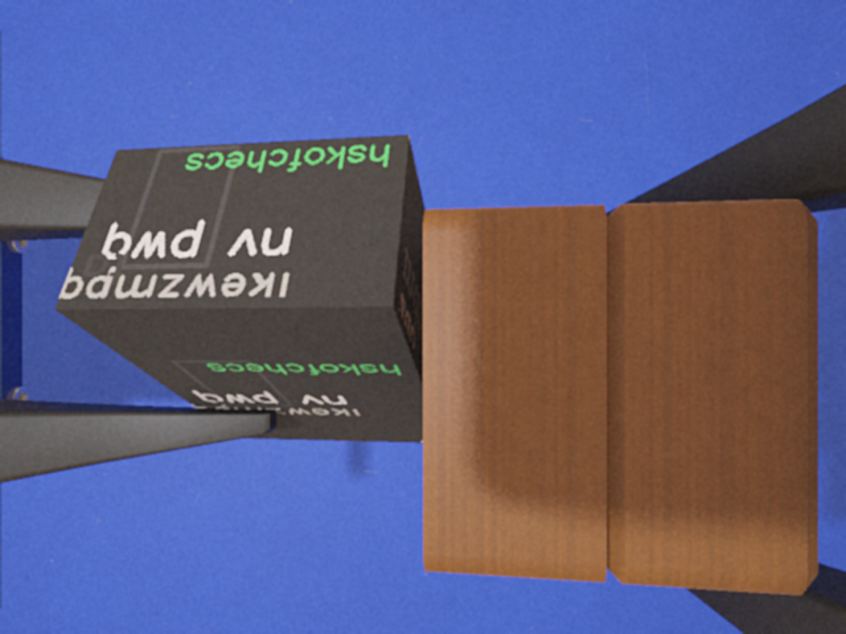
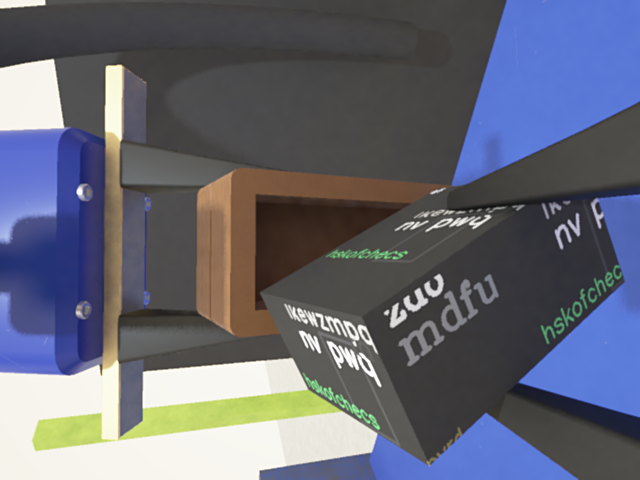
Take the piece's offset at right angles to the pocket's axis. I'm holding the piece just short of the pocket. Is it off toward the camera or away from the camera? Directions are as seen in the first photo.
It's off away from the camera.

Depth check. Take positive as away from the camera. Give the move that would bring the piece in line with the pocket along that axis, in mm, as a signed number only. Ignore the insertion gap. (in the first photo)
-1.6

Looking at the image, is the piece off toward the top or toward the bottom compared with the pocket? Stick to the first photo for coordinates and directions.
It's off toward the top of the image.

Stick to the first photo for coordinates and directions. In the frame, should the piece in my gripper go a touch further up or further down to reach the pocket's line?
down

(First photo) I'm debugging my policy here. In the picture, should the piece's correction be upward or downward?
Downward
